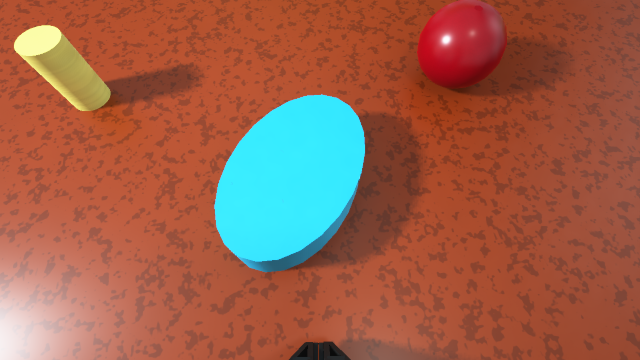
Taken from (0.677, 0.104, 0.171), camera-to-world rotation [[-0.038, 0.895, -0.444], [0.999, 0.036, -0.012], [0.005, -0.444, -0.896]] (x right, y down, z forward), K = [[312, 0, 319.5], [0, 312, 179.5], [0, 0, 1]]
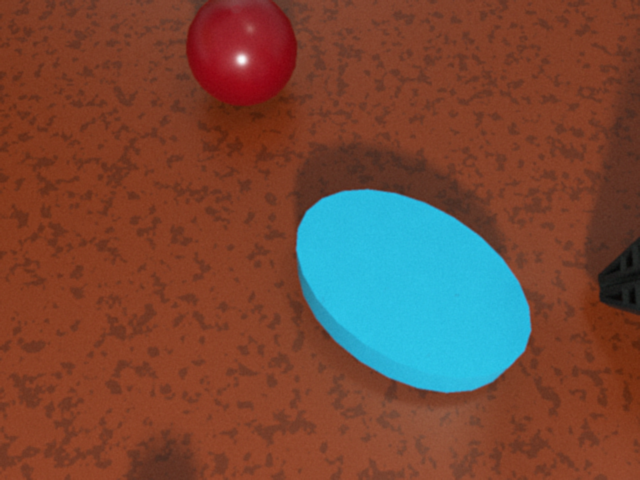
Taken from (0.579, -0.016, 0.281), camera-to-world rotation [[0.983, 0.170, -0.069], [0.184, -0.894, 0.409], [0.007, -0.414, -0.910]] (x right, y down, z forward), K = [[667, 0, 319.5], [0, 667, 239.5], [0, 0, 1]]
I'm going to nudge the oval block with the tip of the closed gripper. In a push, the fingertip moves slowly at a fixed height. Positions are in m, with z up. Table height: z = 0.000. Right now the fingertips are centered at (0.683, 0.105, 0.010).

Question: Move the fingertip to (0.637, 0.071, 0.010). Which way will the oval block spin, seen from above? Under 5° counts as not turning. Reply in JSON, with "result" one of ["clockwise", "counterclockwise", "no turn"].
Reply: {"result": "clockwise"}

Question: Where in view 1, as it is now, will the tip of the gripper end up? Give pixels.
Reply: (258, 245)

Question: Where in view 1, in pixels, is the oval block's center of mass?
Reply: (295, 178)
